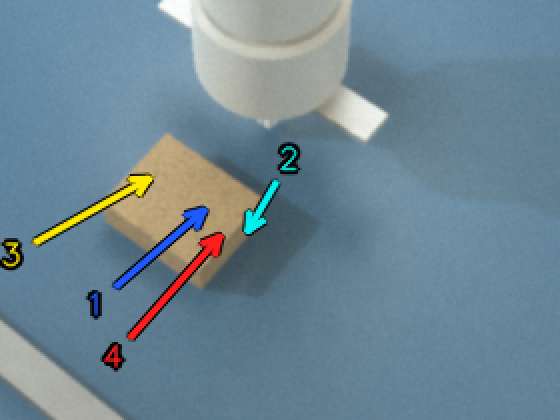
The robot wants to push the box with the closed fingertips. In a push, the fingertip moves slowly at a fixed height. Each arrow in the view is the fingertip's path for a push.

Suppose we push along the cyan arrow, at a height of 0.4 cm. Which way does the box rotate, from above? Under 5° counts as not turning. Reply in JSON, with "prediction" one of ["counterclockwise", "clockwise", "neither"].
{"prediction": "clockwise"}

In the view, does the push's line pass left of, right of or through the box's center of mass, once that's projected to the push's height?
Right of it

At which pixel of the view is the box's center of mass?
(183, 210)

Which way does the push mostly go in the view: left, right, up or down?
down

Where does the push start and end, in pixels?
From (275, 183) to (248, 230)
